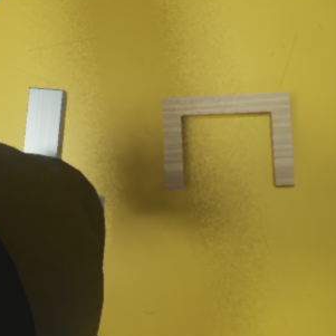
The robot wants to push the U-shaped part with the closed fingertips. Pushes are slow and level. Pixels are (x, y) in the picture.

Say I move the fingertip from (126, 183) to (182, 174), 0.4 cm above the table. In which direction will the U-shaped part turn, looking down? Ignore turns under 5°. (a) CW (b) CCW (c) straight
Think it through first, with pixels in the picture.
In the picture, it goes mostly right.
The center of mass is at (226, 129).
The push's line passes below the center of mass.
Pushing right, below the center of mass, turns it counterclockwise.
Answer: b
